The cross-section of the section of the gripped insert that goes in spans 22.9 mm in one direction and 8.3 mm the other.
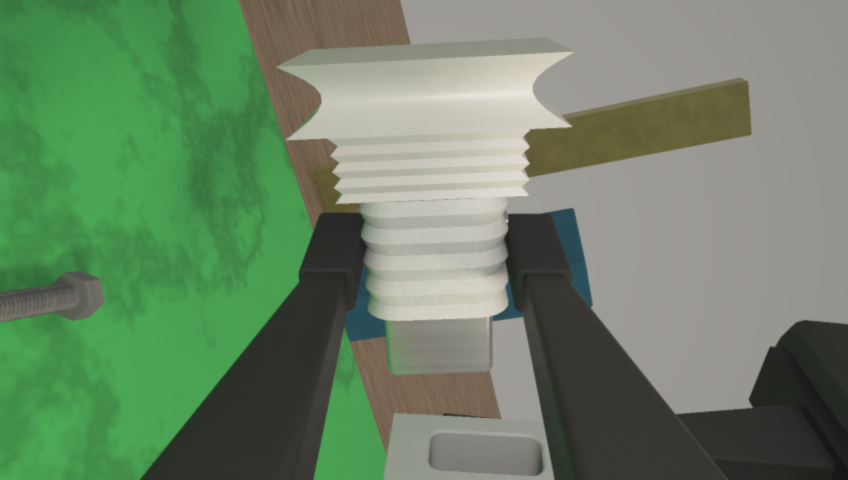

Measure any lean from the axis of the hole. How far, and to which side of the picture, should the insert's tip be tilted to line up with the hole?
3.5° to the left
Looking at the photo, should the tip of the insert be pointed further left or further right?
It should be pointed further left.
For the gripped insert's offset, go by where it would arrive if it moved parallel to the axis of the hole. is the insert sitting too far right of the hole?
no
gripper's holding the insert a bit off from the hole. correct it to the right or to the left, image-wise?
to the right
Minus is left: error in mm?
-10.9 mm
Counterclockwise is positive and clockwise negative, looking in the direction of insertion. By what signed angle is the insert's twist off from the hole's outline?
+3.3°
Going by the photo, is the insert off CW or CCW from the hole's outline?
It's off 3.3° CCW.
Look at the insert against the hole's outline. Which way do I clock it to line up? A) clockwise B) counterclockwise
A
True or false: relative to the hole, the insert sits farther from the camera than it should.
True
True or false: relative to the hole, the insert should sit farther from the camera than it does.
False
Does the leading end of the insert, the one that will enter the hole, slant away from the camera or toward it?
toward
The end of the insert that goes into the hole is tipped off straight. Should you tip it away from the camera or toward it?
away
